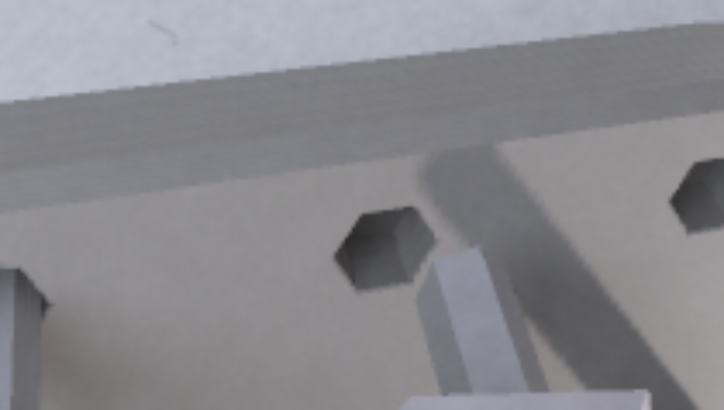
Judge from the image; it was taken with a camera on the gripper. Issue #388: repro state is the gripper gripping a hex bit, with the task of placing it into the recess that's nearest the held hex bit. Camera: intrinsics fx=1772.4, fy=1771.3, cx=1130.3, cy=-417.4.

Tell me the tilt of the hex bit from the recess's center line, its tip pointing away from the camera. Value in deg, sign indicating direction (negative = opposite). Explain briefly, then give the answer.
If it were straight, the hex bit would be seen about 34° from end-on
It's seen about 37° from end-on
Its tail end leans 37 - 34 = 3° farther from the camera, so its tip points closer to the camera
Final answer: -3

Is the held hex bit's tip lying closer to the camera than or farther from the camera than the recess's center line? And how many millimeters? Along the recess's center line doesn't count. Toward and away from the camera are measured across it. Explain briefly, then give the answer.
Tip at (460, 281), recess at (386, 249)
Gap along the axis ≈ 8.1 mm
Pushed straight in, it lands at (436, 214)
Its miss has a component of 12.7 px closer to the camera
Scale that way ≈ 13.16 px/mm
Offset = 12.7 / 13.16 = 1.0 mm
Final answer: 1.0 mm closer

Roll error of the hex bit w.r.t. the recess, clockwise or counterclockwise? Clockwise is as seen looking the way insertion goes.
Counterclockwise

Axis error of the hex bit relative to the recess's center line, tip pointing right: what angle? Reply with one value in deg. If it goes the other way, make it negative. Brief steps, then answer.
Tip at (460, 281)
10 mm back along its center line: (492, 384)
If it were straight, that would be at (494, 376)
The difference has a component of 3.6 px left
At about 19.57 px/mm, that's 3.6 / 19.57 = 0.2 mm
Its tail end leans asin(0.2 / 10) = 1° that way, so its tip points right
Final answer: 1

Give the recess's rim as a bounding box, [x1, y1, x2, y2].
[336, 208, 434, 291]

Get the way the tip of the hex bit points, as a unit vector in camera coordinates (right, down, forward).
[-0.50, -0.26, 0.83]
